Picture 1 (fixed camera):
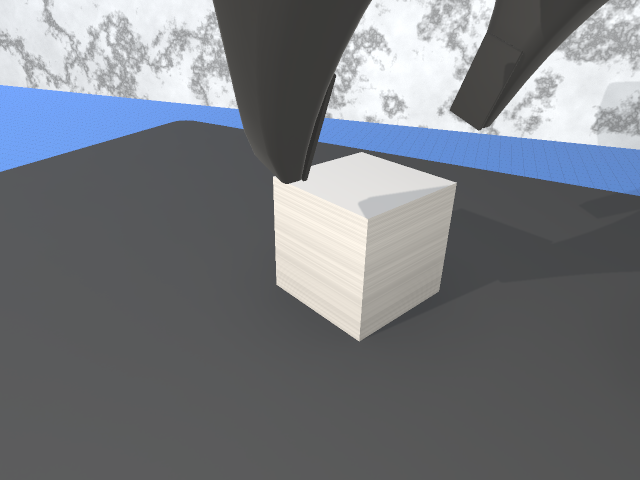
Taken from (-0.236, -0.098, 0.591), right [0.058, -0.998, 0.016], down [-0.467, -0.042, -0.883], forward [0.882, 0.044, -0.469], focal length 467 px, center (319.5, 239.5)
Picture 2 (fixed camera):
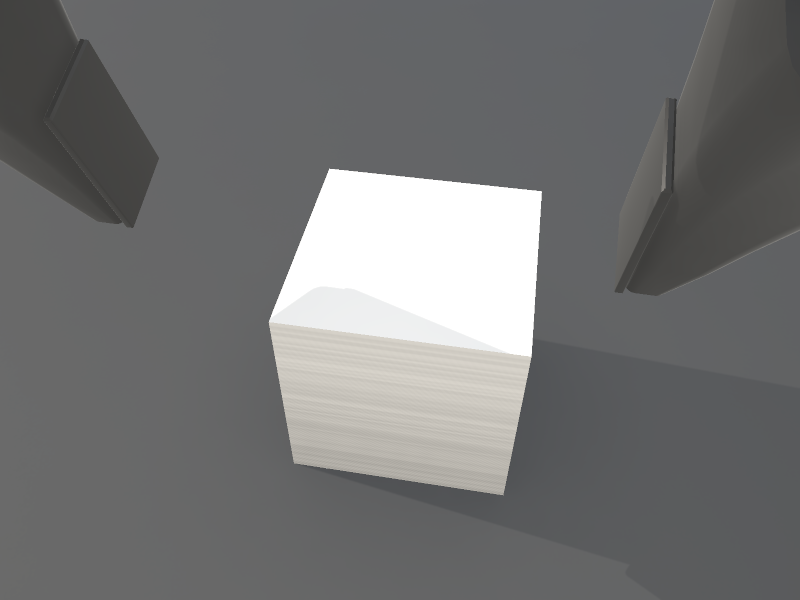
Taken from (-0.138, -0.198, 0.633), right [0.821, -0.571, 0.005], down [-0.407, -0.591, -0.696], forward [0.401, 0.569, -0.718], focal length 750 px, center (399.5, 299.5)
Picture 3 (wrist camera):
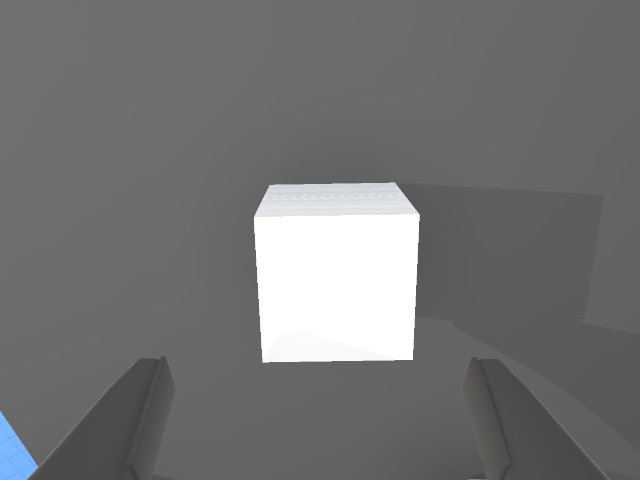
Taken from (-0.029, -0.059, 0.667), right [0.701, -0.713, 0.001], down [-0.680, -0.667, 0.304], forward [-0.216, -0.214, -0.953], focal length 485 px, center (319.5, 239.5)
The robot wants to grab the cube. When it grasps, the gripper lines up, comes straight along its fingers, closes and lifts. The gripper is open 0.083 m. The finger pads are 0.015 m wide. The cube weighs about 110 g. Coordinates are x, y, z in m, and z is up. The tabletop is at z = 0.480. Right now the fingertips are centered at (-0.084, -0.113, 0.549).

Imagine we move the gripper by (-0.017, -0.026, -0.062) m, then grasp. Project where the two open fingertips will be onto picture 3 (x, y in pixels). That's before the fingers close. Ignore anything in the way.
(236, 352) and (433, 352)

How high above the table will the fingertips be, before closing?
0.007 m

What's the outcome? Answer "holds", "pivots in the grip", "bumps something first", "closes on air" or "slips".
closes on air
